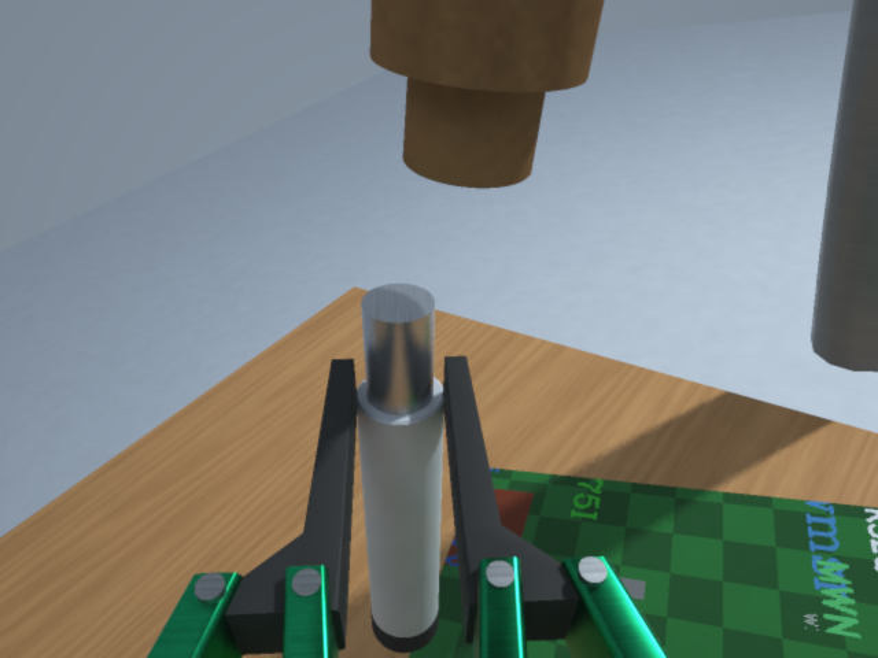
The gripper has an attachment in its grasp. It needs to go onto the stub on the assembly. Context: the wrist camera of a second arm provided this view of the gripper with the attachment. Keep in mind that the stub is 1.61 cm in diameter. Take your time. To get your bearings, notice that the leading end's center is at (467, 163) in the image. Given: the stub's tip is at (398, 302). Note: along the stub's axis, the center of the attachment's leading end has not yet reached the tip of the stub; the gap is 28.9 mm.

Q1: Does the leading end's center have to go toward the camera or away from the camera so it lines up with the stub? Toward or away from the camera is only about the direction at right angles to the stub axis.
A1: toward
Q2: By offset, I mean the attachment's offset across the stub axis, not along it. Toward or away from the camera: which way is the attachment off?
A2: Away from the camera
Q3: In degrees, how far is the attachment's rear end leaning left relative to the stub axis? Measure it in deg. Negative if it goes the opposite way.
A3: -4
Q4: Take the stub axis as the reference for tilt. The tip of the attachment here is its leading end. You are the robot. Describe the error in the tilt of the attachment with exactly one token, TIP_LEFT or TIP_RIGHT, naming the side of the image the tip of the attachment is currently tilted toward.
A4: TIP_LEFT
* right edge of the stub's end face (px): (435, 302)
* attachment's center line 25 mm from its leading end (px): (483, 27)
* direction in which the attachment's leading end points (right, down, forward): [-0.08, 0.82, 0.56]
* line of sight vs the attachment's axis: 70°
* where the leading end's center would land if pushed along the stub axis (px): (461, 287)
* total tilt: 4°
